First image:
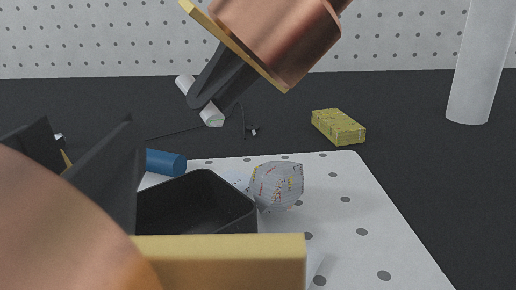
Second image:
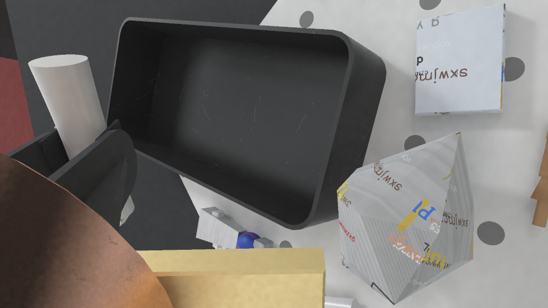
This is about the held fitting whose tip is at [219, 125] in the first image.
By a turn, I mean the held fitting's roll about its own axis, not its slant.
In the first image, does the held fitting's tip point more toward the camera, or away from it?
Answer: toward

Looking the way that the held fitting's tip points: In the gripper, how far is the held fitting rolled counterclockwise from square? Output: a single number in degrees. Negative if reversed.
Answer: -23.8
